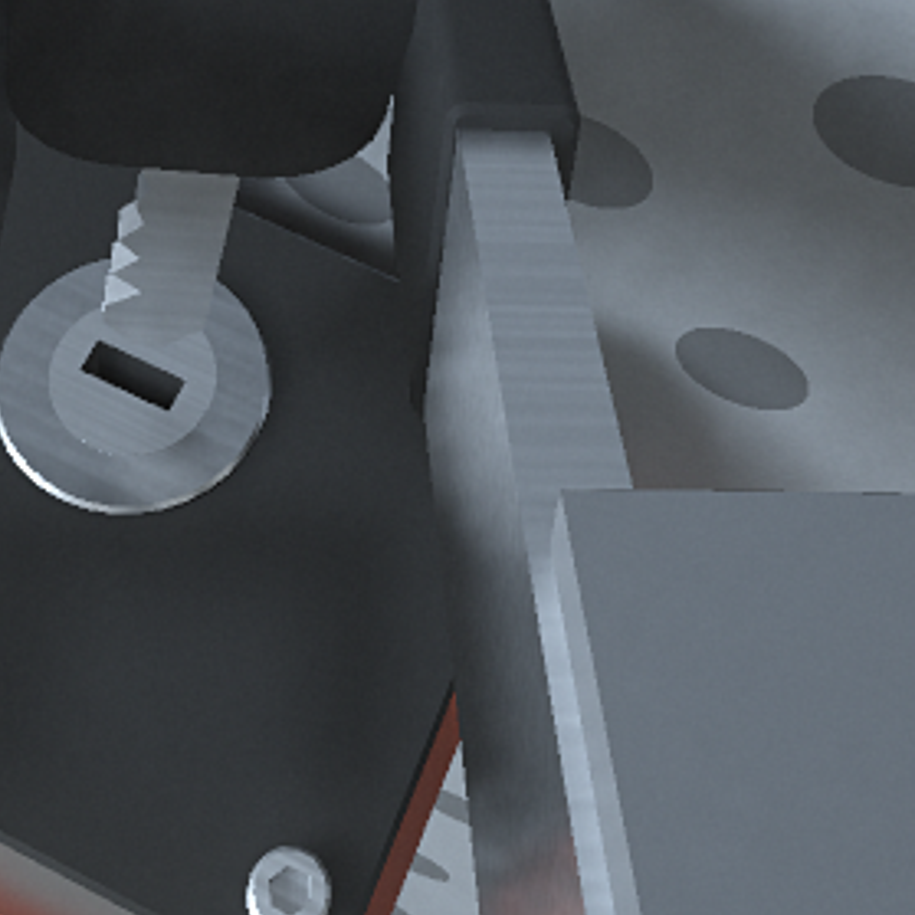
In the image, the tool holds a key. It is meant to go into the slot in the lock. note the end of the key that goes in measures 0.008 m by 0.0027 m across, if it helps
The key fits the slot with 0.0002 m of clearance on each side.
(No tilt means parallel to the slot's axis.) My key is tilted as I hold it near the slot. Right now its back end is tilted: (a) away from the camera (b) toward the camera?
a
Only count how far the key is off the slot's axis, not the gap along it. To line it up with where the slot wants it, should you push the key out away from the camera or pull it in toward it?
Push out
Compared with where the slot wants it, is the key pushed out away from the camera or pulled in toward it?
Pulled in
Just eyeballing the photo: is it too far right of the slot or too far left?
It's too far right.
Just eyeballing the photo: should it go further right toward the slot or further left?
It should go further left.
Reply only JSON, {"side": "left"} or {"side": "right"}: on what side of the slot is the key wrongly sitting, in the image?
{"side": "right"}
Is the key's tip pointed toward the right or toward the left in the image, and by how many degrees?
Toward the left, 6°
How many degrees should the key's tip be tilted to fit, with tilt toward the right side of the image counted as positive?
6°
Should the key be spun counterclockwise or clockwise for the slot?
Clockwise
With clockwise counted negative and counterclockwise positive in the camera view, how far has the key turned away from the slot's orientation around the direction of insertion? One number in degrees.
+25°
